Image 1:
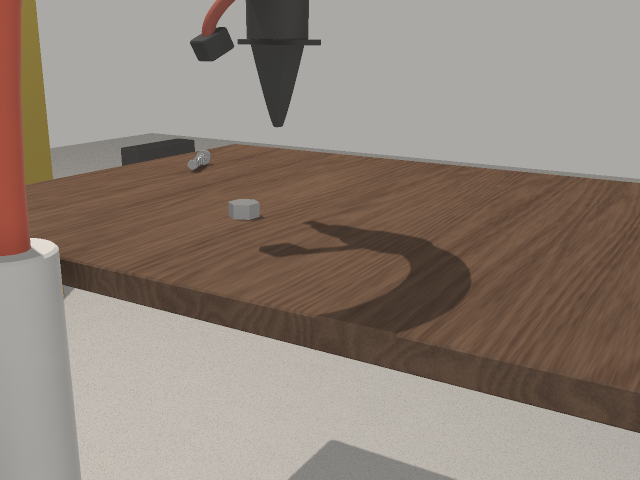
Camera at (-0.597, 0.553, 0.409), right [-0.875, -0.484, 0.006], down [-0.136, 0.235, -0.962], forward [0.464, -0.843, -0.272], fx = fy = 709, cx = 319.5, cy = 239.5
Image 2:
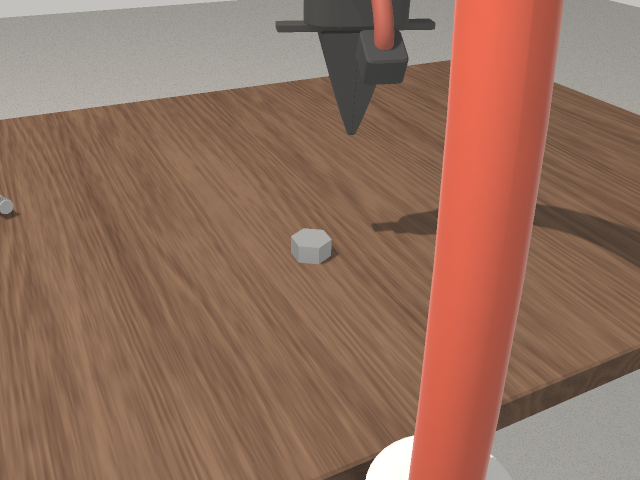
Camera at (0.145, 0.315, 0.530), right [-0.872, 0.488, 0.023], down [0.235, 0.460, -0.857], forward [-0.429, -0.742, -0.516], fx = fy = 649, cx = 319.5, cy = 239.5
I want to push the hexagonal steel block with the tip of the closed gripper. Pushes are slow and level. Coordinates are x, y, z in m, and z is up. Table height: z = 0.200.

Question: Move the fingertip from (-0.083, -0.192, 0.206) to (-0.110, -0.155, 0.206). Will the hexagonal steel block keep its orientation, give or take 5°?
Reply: No
